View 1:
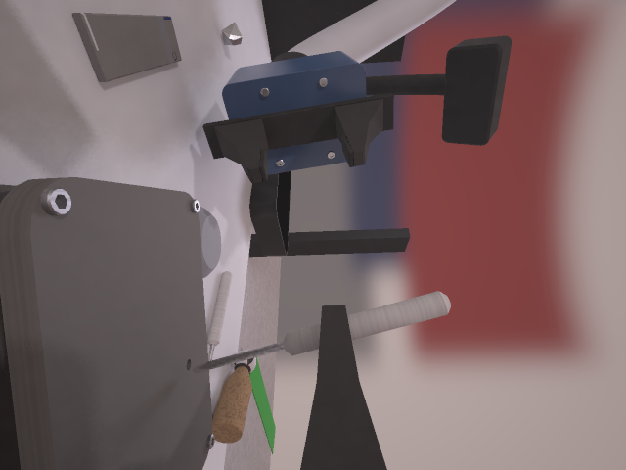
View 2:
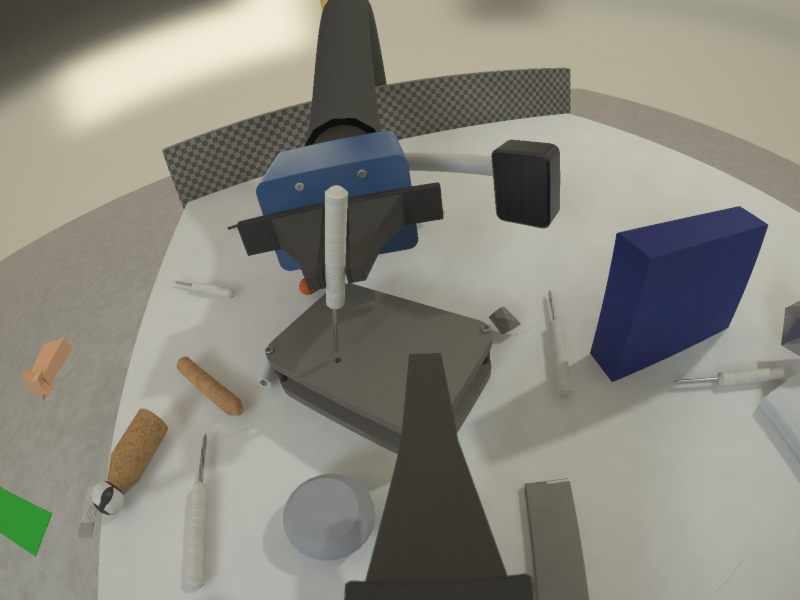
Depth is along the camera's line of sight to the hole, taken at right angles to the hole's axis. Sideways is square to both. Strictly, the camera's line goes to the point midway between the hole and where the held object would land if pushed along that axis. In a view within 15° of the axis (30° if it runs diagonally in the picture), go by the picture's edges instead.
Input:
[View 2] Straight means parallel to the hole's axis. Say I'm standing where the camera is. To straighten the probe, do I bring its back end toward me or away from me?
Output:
Away

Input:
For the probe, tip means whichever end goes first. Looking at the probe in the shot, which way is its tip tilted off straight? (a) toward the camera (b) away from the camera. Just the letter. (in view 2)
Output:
b

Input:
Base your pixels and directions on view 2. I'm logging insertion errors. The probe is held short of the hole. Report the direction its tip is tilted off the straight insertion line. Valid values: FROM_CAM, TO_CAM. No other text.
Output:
FROM_CAM

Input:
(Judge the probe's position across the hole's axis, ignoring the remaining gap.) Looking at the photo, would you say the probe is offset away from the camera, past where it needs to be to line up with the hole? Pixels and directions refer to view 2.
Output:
Yes

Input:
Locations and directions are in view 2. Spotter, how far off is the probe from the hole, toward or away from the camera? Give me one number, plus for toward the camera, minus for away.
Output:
-1.5 mm

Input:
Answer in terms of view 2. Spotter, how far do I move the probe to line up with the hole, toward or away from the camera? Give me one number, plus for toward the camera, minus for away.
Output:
+1.5 mm

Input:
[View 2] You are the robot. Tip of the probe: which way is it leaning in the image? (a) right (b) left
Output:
b

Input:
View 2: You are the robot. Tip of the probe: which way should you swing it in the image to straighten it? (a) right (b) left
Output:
a

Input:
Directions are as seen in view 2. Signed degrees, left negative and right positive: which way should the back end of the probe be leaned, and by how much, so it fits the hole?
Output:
-11°
